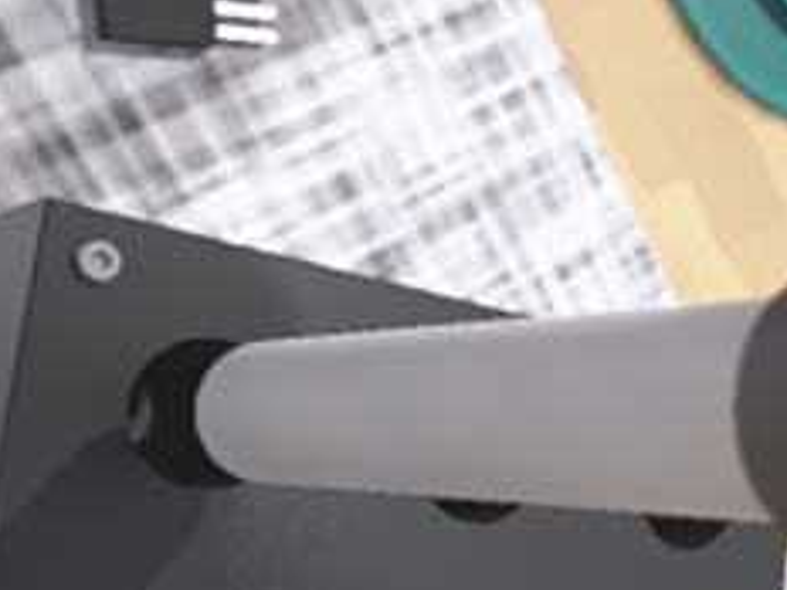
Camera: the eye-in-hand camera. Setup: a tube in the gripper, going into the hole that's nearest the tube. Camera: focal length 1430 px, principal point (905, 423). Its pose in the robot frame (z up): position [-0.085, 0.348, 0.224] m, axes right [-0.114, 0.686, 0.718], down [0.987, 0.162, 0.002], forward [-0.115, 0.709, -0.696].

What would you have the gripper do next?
It's lined up and straight, so slide it straight in.
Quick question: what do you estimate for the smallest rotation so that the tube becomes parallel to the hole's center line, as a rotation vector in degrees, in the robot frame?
[0, 0, 0]
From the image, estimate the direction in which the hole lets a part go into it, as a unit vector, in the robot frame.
[0.00, 0.00, -1.00]
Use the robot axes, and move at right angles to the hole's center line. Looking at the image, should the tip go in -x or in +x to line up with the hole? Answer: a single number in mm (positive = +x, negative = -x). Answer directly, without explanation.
0.2
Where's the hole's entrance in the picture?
(209, 413)
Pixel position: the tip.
(266, 412)
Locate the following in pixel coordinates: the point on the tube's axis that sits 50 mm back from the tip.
(528, 410)
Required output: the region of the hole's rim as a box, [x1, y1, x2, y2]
[126, 337, 287, 490]
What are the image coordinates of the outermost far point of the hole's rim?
(287, 413)
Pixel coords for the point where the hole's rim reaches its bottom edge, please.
(210, 490)
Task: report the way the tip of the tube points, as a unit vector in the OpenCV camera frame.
[-0.72, 0.00, 0.69]
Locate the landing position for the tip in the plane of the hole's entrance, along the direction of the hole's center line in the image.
(212, 412)
